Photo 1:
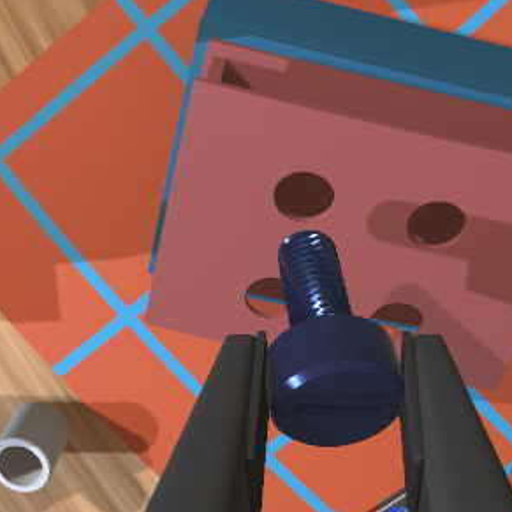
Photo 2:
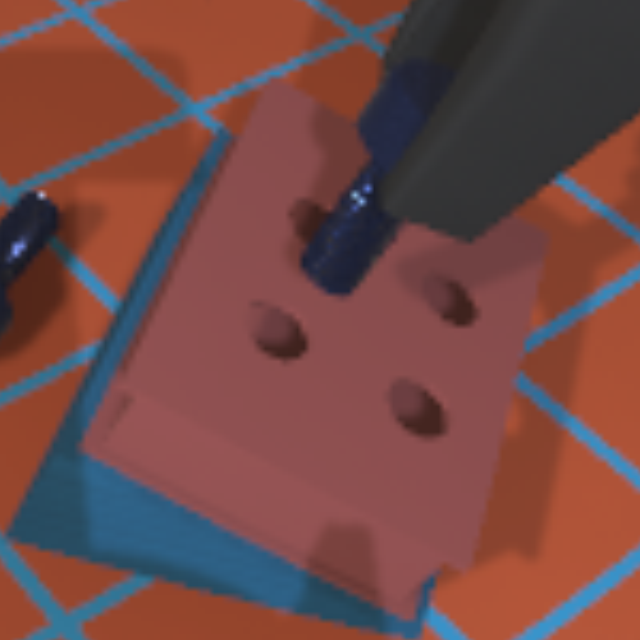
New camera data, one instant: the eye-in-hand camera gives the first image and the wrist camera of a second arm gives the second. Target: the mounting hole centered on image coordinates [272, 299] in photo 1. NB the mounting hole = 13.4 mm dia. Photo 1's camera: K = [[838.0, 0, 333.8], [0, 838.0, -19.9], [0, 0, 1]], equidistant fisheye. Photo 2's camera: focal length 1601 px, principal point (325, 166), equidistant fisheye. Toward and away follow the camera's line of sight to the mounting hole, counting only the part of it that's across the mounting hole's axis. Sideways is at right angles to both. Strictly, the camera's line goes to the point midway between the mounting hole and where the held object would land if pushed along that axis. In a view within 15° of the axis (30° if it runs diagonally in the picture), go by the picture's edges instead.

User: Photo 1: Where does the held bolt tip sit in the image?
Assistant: (306, 251)
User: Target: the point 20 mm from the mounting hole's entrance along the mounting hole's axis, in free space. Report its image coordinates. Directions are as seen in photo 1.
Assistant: (267, 357)
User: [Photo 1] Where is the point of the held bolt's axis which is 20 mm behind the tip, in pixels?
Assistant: (320, 320)
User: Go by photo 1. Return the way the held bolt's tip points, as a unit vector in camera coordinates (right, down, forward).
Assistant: [-0.16, -0.37, 0.92]
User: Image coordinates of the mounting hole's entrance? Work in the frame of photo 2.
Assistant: (419, 407)
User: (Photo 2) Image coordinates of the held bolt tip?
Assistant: (327, 273)
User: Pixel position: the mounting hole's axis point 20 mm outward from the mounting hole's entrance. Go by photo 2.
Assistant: (473, 349)
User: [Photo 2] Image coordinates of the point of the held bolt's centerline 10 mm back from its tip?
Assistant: (355, 234)
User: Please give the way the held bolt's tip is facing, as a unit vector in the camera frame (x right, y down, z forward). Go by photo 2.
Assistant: [-0.49, 0.71, 0.51]
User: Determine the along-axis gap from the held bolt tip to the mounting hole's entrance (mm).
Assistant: 17.4 mm
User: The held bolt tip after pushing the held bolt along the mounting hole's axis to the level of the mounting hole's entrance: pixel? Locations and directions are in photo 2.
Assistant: (286, 327)
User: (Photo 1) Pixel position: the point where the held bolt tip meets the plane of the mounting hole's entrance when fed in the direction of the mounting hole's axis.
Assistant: (308, 203)
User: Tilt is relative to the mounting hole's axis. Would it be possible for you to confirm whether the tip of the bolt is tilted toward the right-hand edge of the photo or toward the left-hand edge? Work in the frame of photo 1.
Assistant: It is tilted toward the left-hand edge.
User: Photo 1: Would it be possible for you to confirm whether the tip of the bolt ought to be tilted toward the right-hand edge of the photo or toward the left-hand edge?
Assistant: It ought to be tilted toward the right-hand edge.
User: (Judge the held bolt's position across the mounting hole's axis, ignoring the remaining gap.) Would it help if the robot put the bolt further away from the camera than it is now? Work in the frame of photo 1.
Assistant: Yes
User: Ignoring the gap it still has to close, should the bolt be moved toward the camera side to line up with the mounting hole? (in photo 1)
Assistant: No
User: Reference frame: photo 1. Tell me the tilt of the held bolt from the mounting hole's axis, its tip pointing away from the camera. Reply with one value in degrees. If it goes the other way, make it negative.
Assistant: -3
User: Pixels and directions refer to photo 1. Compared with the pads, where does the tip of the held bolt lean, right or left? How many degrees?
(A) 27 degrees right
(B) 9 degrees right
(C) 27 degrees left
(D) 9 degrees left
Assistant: D
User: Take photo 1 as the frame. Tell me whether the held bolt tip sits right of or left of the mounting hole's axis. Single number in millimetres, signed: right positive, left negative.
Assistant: 6.4
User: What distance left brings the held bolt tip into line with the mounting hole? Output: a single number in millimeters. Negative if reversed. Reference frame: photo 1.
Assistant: 6.4
